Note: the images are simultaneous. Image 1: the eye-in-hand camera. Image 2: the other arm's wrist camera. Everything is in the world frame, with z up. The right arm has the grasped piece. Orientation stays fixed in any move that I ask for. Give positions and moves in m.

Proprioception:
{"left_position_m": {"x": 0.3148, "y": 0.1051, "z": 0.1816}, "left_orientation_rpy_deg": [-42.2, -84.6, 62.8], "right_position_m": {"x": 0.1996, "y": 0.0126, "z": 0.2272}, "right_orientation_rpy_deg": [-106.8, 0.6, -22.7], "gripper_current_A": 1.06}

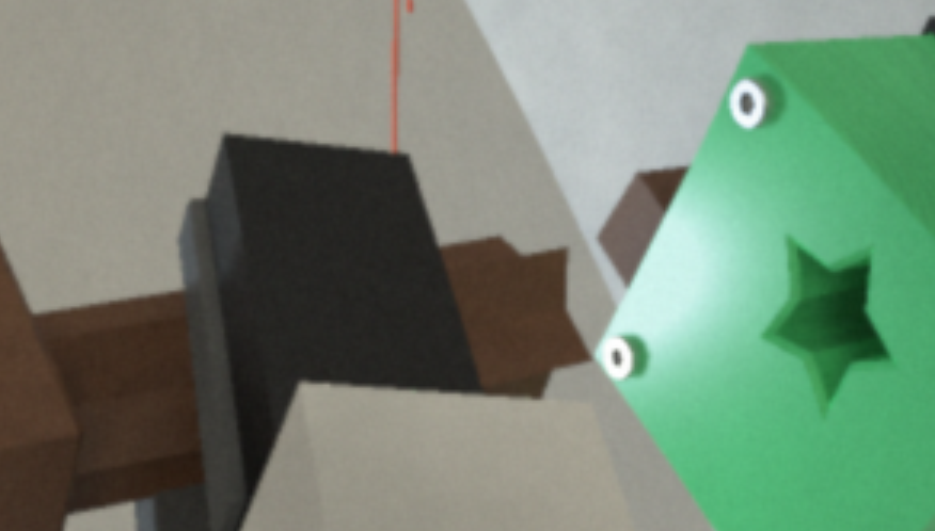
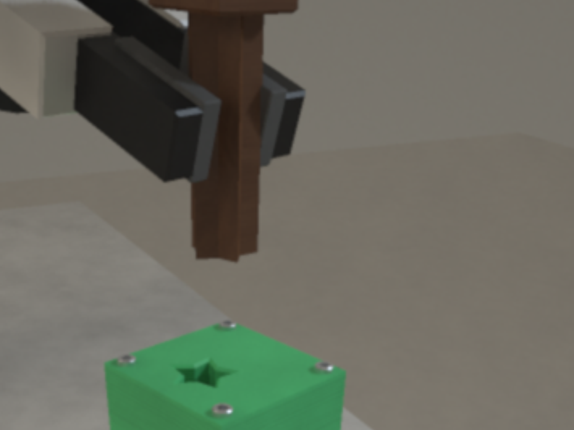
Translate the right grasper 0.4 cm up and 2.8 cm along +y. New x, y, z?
{"x": 0.1996, "y": 0.0406, "z": 0.2312}
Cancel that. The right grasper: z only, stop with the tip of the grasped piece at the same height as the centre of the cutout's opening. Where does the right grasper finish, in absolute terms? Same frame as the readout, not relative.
{"x": 0.1996, "y": 0.0126, "z": 0.1850}
